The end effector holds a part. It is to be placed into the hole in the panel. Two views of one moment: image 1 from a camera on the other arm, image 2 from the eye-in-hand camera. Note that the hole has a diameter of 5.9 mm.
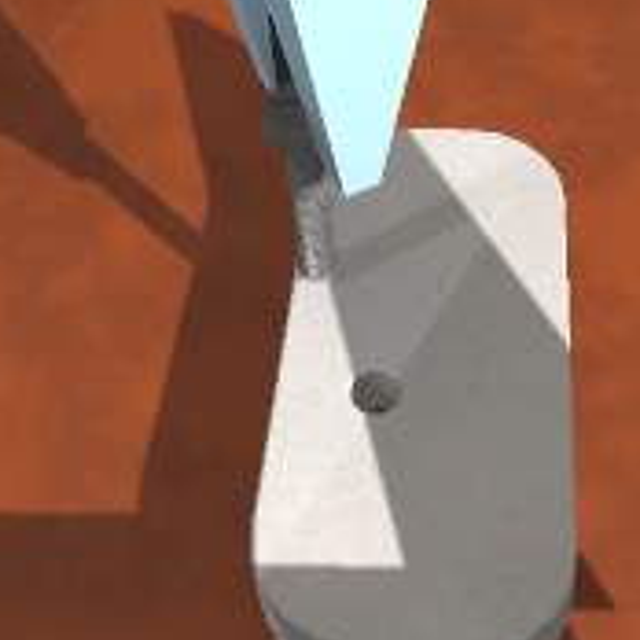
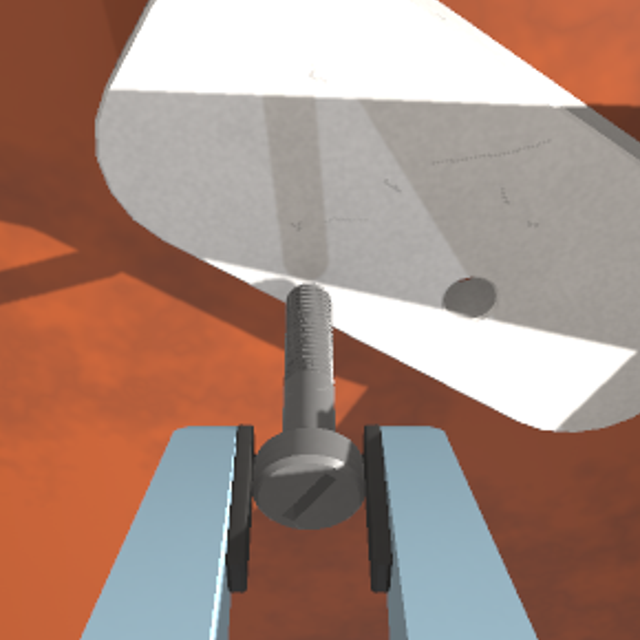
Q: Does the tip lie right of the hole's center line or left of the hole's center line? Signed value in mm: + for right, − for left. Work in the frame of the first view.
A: -5.5
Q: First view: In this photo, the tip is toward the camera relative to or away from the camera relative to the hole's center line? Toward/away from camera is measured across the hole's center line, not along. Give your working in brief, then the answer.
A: The first view: tip at [318, 267], hole at [375, 390]
The second view: tip at [308, 300], hole at [470, 300]
Let g be the gap along the axis, d the offset away from the first view's camera, and s the offset to the right in the first view
s ≈ -5.5 mm
In the first view it looks 15.3 mm out along the axis: 0.58 g + 0.81 d + 0.02 s = 15.3
In the second view it looks -4.2 mm out along the axis: 0.62 g - 0.51 d - 0.6 s = -4.2
Solving: g = 2.2 mm, d = 17.4 mm
Final answer: Away
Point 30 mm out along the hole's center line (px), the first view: [363, 211]
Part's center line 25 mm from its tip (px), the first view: [303, 120]
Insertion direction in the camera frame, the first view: [0.07, 0.78, 0.62]
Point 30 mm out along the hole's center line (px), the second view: [522, 512]
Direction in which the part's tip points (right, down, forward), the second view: [0.00, -0.63, 0.78]
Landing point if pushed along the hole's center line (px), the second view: [308, 288]
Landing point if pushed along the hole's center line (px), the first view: [319, 279]
